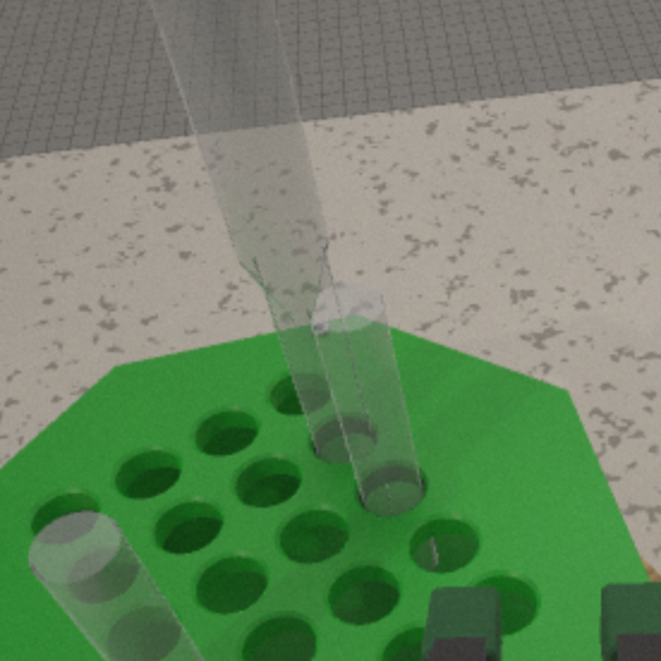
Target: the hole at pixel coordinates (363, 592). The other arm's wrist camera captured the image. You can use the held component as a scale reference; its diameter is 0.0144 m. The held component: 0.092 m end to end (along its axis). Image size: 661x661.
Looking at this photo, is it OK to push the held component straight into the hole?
Not yet. Shift the held component 4.6 mm left and 7.6 mm toward the camera. Then guide it straight in.
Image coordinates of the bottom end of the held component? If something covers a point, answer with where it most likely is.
(302, 316)
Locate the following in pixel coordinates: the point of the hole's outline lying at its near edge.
(372, 620)
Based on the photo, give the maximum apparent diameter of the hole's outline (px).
73
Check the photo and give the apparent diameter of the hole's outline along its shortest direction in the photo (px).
57
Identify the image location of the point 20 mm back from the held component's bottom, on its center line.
(269, 201)
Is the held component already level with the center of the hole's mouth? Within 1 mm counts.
no
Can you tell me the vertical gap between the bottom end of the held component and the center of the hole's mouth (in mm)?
65.3
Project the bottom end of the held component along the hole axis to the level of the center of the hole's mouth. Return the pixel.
(375, 559)
